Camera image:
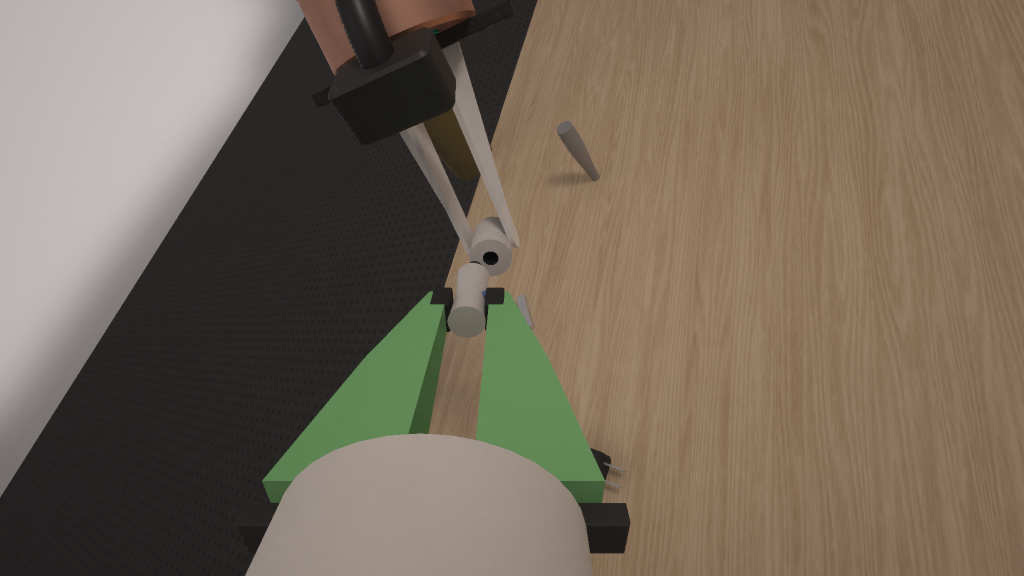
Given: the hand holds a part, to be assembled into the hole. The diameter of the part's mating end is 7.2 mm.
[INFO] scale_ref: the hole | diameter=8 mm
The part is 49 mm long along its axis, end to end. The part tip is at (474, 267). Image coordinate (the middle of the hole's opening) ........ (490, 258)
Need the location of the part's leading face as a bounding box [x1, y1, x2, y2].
[467, 260, 482, 273]

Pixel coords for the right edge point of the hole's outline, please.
(498, 259)

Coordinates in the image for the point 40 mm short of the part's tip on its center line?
(468, 310)

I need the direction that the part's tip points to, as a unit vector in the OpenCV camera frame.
[0.00, -0.50, 0.87]

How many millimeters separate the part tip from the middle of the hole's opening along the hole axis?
5 mm

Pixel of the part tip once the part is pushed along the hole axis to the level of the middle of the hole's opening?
(475, 262)

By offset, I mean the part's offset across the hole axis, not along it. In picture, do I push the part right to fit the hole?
Yes

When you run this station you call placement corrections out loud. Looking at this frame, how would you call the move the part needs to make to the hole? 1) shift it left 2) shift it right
2

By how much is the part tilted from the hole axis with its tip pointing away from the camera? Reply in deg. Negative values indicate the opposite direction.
3

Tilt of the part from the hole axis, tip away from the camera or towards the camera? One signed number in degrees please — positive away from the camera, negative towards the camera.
3

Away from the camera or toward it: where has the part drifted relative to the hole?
Away from it

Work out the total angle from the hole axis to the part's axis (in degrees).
3°
